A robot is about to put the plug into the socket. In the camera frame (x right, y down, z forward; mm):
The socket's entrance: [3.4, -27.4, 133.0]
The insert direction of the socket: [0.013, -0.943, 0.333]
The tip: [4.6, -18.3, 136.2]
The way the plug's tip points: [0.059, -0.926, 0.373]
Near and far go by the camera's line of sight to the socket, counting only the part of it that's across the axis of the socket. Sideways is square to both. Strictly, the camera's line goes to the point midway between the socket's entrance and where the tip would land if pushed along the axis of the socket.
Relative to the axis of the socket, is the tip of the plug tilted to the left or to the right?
Right
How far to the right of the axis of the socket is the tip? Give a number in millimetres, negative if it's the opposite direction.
1
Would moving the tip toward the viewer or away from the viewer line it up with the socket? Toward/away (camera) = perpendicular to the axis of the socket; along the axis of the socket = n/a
Toward
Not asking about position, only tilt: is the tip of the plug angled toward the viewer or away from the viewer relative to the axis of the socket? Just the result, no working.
Away
